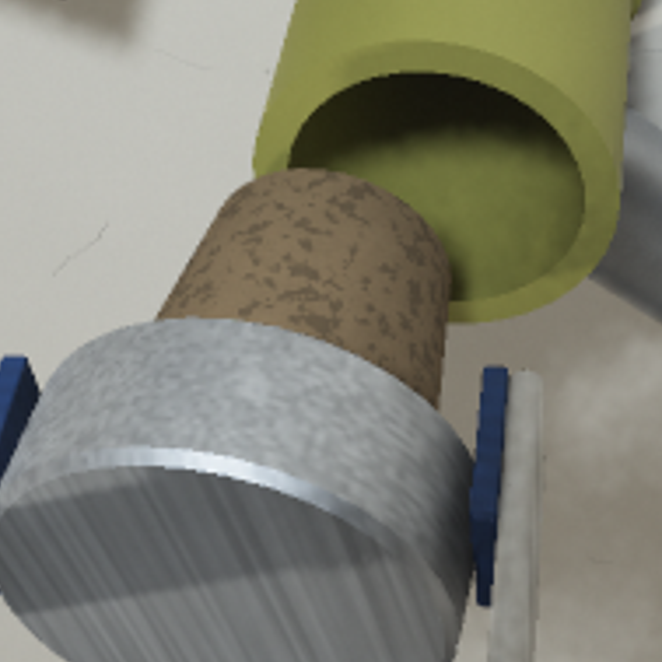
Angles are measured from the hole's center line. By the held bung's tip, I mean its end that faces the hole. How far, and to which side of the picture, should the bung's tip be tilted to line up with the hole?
4° to the left

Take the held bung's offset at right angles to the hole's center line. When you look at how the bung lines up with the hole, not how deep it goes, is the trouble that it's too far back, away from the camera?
Yes

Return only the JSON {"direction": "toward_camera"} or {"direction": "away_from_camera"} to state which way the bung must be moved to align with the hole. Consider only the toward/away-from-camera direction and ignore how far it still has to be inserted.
{"direction": "toward_camera"}

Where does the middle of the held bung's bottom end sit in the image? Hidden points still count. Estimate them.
(332, 263)

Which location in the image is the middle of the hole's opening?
(436, 194)

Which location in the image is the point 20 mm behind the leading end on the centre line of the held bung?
(286, 406)

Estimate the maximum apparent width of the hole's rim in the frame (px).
300

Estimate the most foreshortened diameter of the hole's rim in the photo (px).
225

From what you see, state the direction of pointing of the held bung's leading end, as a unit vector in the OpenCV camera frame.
[0.12, -0.76, 0.63]

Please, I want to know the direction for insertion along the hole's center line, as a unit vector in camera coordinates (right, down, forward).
[0.05, -0.77, 0.63]

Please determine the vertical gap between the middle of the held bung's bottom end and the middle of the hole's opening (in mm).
4.5

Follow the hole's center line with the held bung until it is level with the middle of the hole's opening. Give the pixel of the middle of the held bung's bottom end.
(339, 234)

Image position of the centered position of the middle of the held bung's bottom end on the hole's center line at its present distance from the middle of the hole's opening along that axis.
(431, 224)
